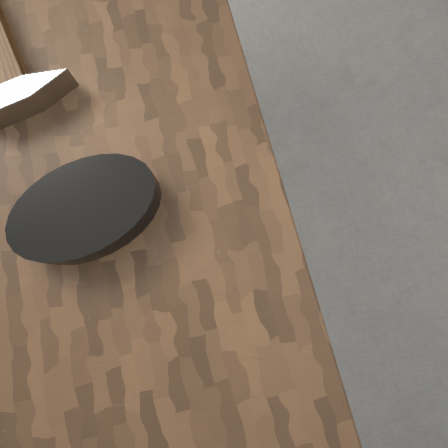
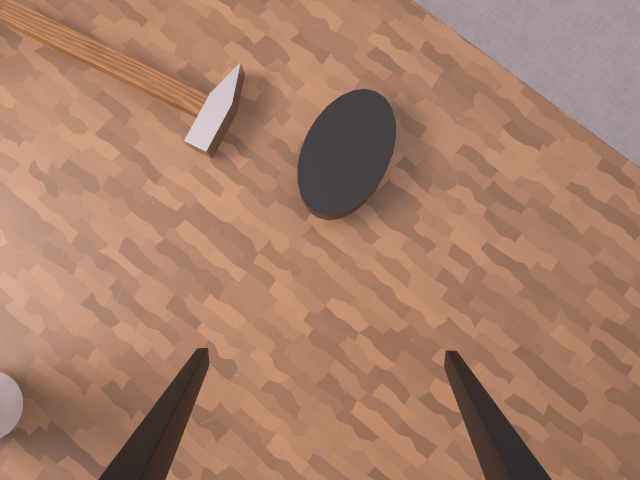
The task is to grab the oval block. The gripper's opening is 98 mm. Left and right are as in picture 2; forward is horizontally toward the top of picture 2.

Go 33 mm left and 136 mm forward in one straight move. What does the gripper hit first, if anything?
Nothing
